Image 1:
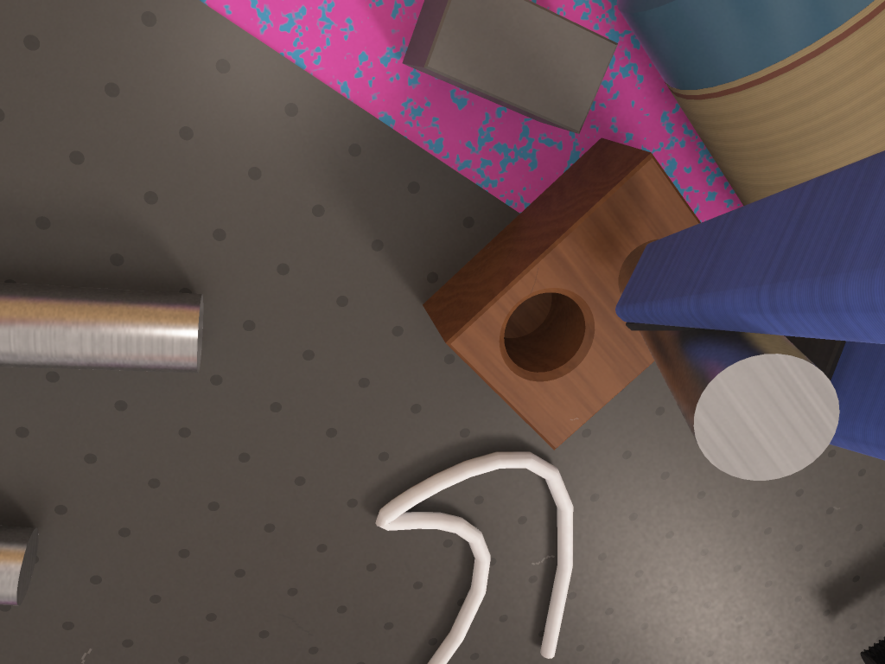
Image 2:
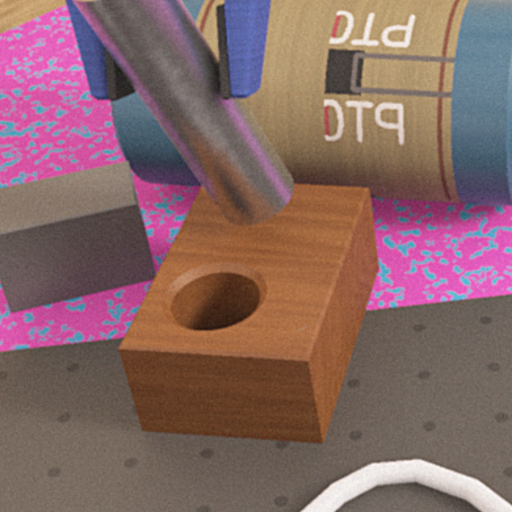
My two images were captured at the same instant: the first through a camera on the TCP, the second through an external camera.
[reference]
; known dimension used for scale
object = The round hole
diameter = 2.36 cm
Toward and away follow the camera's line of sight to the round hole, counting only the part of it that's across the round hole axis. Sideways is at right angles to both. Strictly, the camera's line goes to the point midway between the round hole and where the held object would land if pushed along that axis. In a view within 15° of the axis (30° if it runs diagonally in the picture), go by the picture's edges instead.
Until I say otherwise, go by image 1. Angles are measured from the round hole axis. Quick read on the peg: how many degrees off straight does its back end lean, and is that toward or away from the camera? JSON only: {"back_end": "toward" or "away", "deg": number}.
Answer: {"back_end": "toward", "deg": 15.6}
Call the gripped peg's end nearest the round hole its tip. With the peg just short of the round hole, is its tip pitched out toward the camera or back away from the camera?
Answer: Back away from the camera
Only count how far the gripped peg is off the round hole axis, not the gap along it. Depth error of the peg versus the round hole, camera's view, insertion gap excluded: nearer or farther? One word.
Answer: farther
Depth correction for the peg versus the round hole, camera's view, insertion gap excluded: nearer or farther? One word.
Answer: nearer
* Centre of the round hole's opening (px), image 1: (547,335)
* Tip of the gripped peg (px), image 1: (660,279)
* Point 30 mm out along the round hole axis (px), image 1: (592,382)
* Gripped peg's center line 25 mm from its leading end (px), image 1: (682,308)
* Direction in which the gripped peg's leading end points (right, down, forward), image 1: [0.08, -0.33, 0.94]
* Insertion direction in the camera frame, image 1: [-0.22, -0.36, 0.90]
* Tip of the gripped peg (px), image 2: (257,196)
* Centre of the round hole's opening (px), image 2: (214,295)
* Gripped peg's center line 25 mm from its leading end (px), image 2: (217,135)
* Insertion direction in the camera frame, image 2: [0.01, 0.79, 0.62]
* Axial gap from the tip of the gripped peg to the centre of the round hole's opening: 9.8 mm
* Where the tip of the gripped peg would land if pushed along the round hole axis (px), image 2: (263,223)
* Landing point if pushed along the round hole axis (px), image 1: (642,268)
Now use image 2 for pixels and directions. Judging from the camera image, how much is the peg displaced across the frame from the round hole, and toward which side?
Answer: 16.5 mm toward the right
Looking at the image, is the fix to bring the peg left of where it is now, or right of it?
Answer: The fix is to bring it left.
